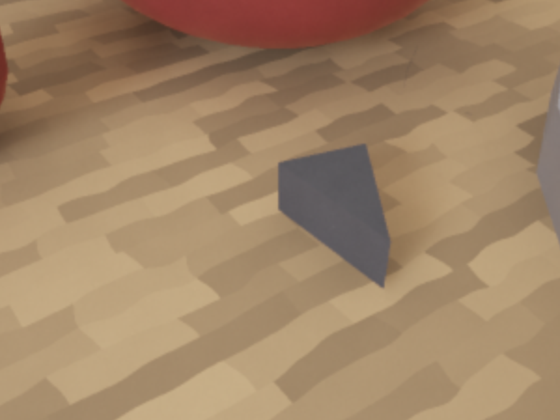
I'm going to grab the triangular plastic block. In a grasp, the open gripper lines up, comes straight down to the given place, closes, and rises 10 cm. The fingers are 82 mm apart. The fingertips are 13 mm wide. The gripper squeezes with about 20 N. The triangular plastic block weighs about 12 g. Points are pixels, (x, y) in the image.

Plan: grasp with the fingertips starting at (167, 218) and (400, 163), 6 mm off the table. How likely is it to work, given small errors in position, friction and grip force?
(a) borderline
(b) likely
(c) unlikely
a
